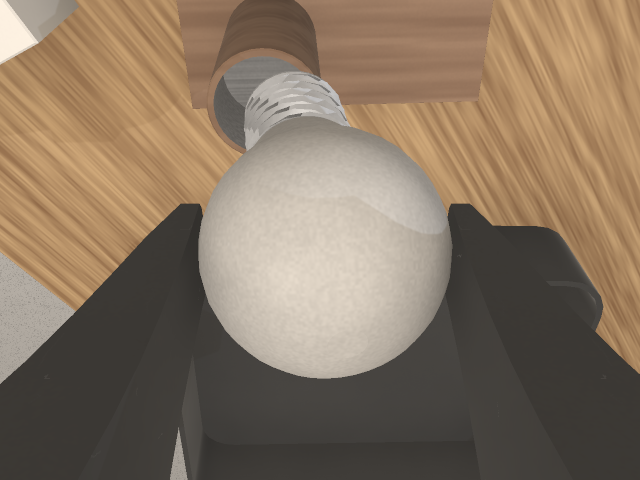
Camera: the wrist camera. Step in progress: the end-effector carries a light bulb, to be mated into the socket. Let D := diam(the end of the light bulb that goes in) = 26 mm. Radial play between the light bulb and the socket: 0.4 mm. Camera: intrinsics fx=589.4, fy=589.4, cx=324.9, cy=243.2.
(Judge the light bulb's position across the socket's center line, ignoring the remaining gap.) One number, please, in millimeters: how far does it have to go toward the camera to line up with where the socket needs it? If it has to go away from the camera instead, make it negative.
+1.2 mm
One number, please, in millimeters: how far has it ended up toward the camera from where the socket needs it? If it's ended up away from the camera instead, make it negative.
-1.2 mm
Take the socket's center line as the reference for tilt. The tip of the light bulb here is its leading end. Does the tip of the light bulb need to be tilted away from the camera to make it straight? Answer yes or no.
yes
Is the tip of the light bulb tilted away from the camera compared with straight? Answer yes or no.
no
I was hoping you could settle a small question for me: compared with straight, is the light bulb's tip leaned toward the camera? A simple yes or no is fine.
Yes
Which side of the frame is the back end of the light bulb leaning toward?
Right
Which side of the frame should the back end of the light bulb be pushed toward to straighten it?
Left
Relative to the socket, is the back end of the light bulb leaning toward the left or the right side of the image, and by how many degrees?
Toward the right side, 6 degrees
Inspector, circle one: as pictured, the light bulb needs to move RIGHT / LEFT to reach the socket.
Left
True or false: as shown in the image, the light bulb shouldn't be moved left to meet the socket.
False
